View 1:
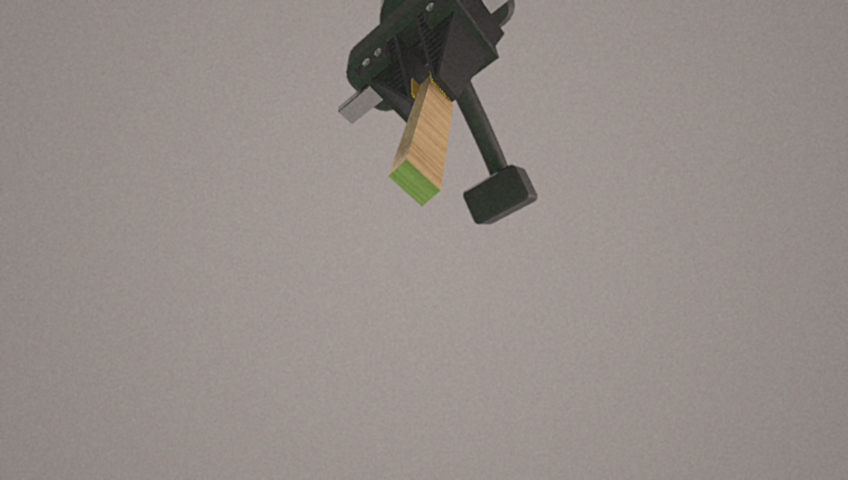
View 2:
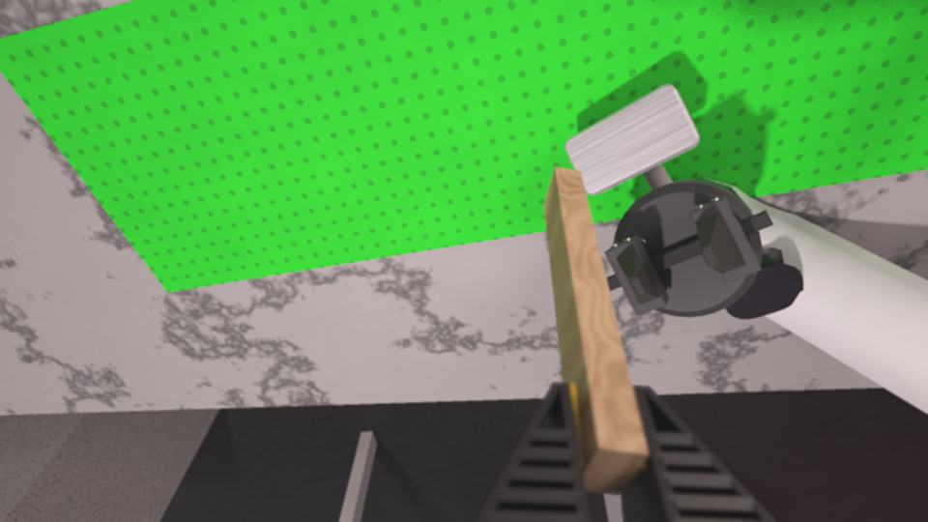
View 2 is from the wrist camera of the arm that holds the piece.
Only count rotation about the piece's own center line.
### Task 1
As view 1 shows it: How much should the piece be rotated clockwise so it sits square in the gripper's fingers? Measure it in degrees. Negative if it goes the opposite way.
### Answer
7
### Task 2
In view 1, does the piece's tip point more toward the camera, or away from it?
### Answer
Toward
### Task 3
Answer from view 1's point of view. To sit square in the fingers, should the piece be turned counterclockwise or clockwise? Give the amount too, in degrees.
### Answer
7 deg clockwise
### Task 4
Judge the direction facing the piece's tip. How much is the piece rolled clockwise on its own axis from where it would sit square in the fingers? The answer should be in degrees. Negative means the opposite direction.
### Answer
-7
